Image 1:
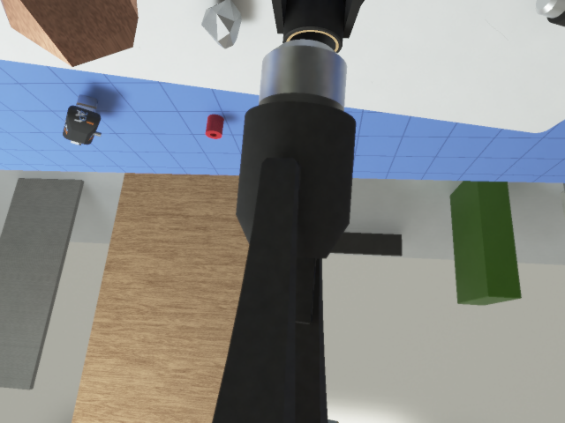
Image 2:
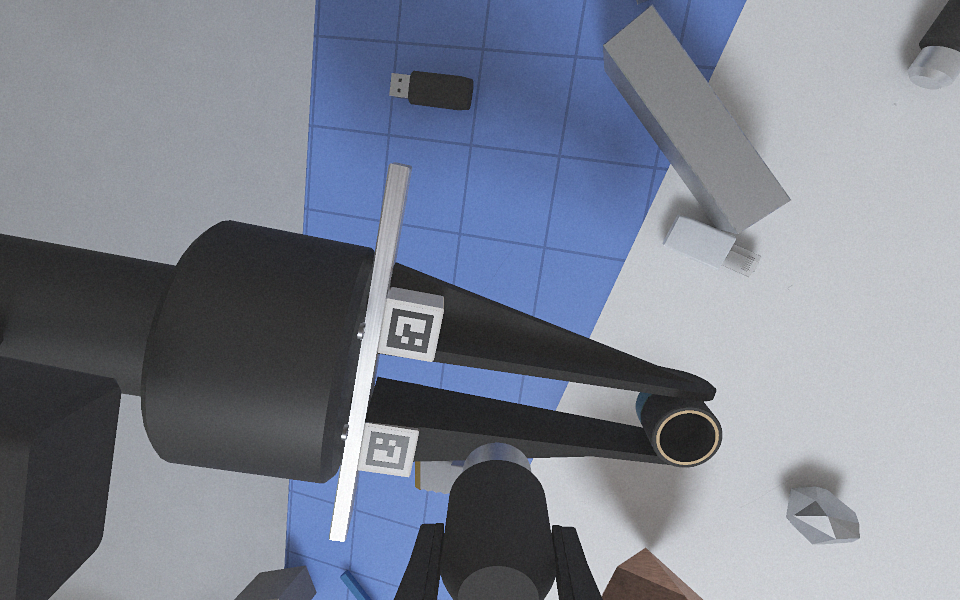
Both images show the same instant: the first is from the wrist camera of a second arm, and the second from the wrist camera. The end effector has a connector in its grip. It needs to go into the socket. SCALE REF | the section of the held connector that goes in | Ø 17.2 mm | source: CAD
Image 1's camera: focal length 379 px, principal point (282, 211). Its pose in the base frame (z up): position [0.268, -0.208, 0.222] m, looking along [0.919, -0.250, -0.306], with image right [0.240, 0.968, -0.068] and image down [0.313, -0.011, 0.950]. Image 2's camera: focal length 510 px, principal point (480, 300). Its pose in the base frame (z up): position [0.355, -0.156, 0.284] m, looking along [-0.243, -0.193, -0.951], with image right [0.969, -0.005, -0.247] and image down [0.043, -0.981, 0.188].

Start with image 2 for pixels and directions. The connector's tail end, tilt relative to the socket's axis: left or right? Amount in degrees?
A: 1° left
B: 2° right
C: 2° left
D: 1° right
B

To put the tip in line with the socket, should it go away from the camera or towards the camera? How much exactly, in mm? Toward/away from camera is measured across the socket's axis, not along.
away, 31.1 mm

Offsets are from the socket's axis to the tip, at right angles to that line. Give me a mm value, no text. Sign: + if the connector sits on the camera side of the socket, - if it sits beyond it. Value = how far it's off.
31.1
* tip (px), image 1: (305, 55)
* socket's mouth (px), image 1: (312, 45)
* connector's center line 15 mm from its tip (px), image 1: (299, 126)
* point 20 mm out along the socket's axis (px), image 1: (307, 95)
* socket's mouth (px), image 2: (687, 437)
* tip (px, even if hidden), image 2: (496, 467)
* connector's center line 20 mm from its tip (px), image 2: (497, 520)
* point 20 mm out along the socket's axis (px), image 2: (710, 474)
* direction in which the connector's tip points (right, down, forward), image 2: [0.03, -0.26, 0.97]
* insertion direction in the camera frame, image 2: [0.06, -0.26, 0.96]
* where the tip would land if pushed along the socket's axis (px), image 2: (500, 399)
